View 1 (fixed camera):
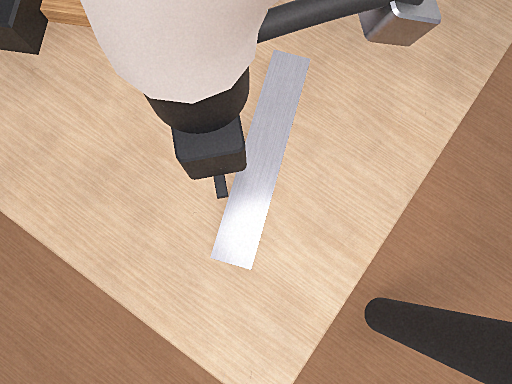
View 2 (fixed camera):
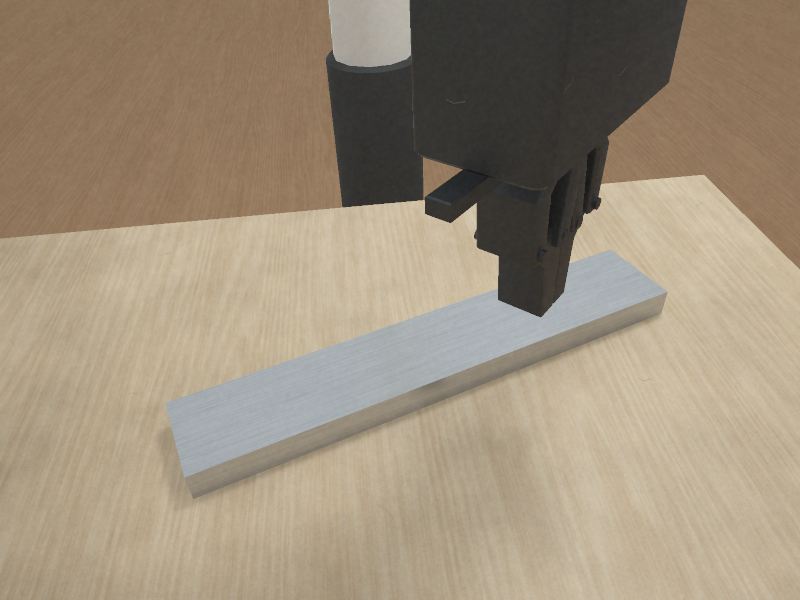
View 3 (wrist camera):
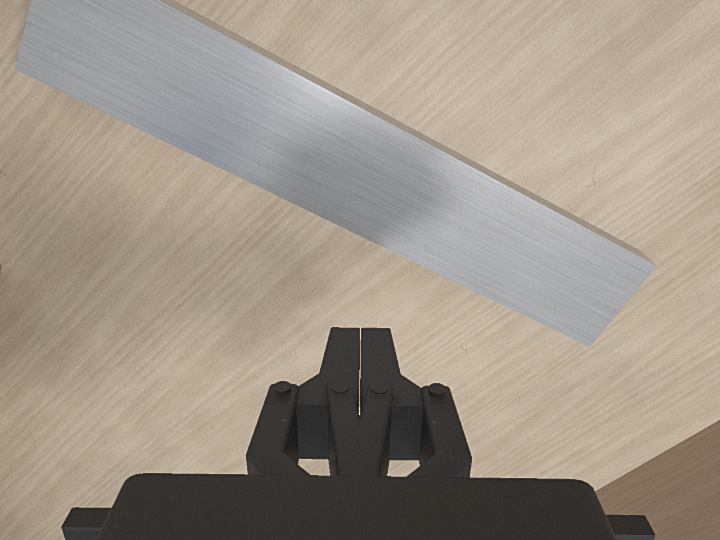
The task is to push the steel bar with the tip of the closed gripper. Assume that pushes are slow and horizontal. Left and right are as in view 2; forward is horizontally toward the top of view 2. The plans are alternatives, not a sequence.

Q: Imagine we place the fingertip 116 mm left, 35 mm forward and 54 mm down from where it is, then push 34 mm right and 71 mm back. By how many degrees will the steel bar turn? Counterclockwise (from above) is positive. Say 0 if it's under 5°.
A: 27

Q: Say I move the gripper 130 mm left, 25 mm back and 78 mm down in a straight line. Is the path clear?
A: No.

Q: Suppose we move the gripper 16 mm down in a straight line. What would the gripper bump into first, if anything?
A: Nothing
